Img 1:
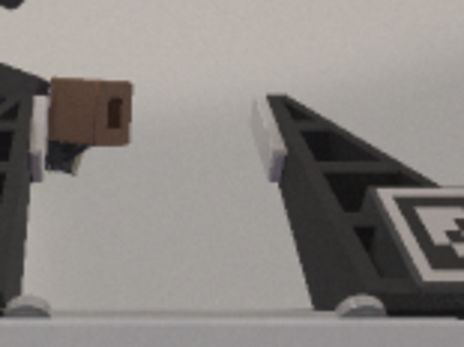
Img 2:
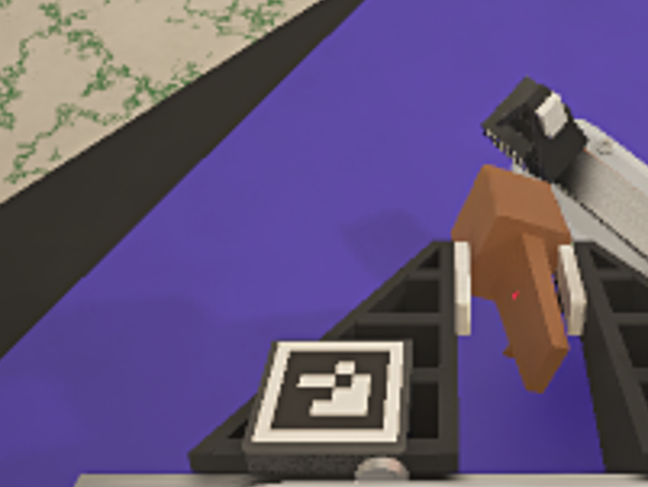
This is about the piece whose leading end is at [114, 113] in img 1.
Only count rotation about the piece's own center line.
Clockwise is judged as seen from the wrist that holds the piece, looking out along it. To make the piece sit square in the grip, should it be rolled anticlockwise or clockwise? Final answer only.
Anticlockwise
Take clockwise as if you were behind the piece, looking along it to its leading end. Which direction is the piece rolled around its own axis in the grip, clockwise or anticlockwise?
Clockwise
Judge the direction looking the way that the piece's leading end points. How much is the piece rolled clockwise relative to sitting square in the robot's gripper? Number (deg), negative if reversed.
22
